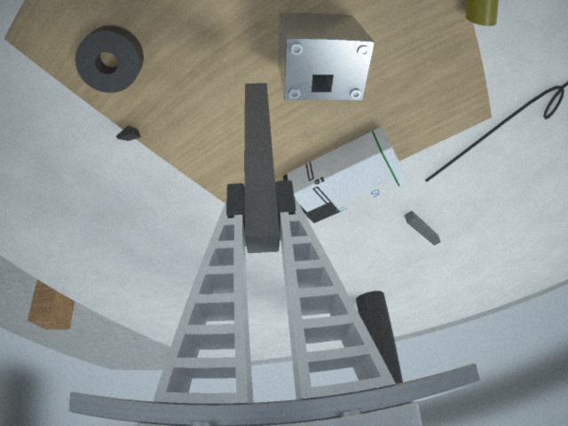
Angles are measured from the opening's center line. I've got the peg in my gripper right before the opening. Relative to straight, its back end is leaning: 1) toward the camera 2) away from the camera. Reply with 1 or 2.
2

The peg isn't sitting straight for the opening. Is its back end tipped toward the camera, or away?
Away

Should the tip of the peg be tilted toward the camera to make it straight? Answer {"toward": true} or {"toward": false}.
{"toward": false}

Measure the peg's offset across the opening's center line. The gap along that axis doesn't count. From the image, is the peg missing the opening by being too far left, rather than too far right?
Yes

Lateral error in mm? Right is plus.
-35.8 mm

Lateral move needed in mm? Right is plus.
35.8 mm
